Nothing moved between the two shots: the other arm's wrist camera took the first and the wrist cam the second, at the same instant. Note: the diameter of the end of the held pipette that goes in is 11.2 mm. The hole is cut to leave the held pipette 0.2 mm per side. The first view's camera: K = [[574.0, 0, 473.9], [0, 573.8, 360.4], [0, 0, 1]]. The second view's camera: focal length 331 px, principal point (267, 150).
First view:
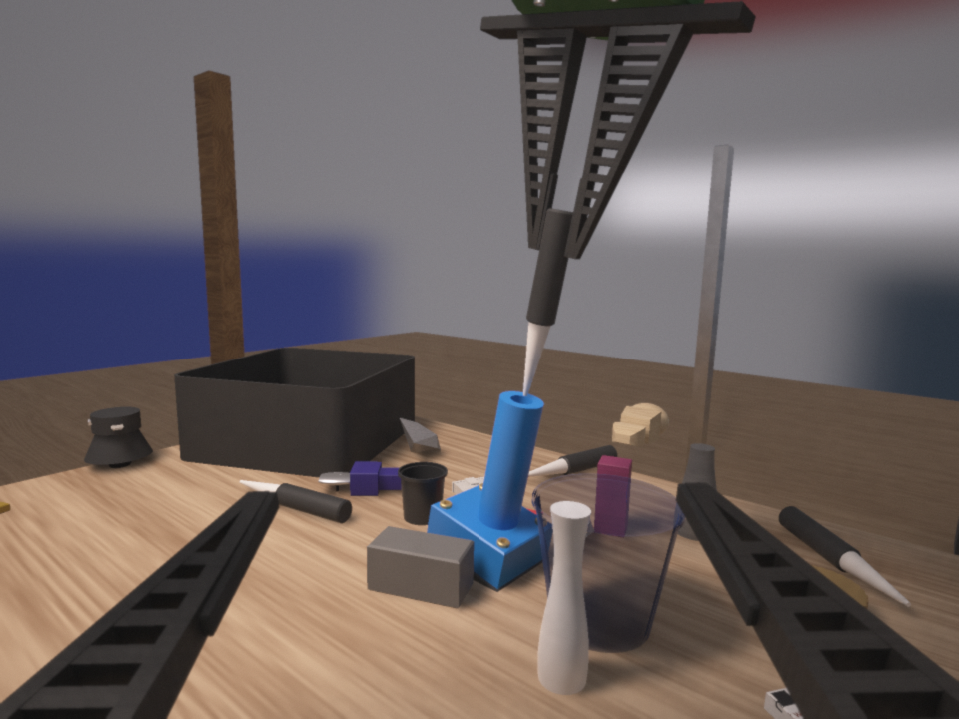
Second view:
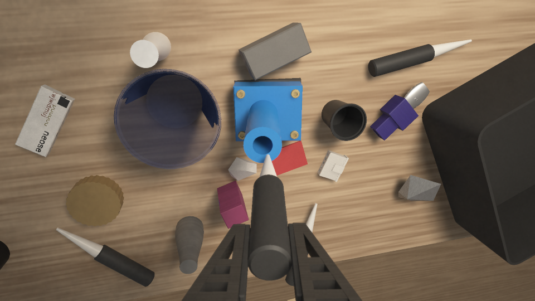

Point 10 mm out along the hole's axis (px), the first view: (525, 381)
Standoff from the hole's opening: 0.1 mm
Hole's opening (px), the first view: (521, 400)

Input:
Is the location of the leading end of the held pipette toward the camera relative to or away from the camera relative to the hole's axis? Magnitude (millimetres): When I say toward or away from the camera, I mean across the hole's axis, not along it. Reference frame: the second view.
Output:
Away, 6.6 mm

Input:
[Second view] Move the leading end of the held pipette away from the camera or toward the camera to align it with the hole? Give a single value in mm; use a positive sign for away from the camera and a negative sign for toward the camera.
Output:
-6.6
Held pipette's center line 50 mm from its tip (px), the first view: (544, 300)
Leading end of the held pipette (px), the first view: (525, 395)
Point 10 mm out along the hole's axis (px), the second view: (262, 151)
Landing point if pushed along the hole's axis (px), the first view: (525, 395)
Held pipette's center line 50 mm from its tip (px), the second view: (268, 199)

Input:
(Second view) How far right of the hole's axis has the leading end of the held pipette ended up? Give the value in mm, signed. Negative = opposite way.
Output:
+3.0

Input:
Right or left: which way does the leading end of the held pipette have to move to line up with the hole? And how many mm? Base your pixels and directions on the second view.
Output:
Left, 3.0 mm
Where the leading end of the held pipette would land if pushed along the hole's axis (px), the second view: (267, 156)
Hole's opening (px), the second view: (262, 145)
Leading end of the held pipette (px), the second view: (267, 156)
